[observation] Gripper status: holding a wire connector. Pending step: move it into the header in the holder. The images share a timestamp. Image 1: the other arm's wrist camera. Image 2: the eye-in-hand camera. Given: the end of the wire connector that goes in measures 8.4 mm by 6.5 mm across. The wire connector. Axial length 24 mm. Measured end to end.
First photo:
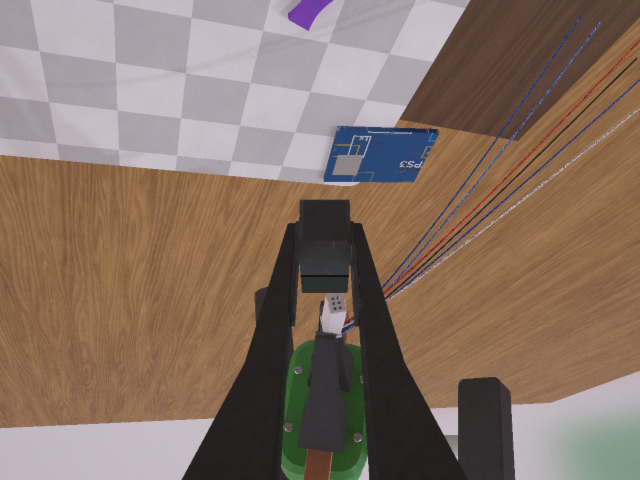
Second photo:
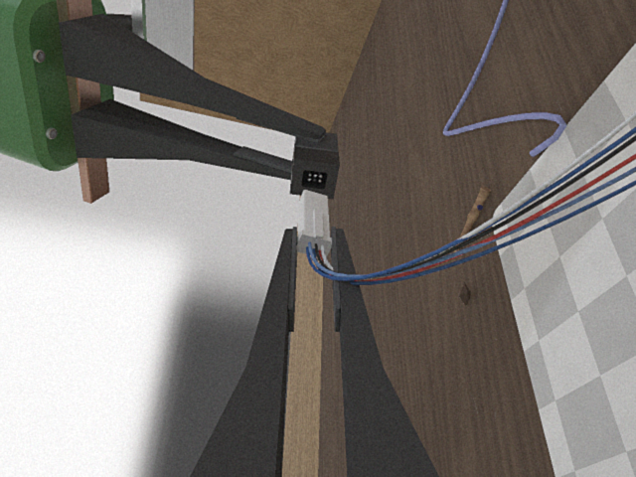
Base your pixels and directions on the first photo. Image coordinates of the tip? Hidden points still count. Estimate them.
(336, 302)
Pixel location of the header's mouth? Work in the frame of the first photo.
(324, 270)
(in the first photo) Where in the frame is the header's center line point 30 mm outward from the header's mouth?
(324, 308)
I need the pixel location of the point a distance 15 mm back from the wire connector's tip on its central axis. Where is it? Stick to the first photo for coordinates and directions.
(332, 318)
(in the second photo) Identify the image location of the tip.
(312, 199)
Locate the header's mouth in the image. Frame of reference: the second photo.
(314, 179)
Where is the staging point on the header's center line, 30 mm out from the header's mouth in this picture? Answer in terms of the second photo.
(314, 223)
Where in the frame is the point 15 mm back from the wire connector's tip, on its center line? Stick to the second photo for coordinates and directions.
(313, 227)
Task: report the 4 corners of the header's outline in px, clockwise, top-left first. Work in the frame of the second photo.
(303, 169), (327, 172), (324, 189), (301, 186)
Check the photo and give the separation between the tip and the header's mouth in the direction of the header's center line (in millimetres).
22.3 mm
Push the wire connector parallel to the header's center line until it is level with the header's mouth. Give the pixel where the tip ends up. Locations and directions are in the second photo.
(312, 169)
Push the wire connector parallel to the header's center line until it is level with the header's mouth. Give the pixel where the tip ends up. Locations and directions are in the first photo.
(337, 273)
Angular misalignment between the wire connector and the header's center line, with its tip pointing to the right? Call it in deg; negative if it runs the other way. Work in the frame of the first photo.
4
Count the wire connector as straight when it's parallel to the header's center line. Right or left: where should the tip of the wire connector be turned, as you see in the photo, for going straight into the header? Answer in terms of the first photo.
left
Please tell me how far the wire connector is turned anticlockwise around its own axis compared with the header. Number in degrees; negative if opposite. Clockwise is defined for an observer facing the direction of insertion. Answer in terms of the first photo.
-12
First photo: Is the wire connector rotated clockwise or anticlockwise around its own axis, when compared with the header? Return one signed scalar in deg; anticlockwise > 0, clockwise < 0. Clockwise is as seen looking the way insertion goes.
-12
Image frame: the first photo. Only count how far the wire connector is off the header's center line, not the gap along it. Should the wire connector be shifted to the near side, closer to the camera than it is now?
No
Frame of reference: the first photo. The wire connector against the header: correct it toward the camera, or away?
away
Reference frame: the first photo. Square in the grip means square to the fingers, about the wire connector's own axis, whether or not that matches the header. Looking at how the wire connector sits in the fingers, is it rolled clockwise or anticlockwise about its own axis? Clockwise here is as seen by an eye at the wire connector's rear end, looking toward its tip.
Clockwise
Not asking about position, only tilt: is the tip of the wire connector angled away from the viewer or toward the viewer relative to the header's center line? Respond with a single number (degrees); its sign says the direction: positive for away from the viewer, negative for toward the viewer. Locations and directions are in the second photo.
-4
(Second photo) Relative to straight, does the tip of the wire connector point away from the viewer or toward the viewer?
toward
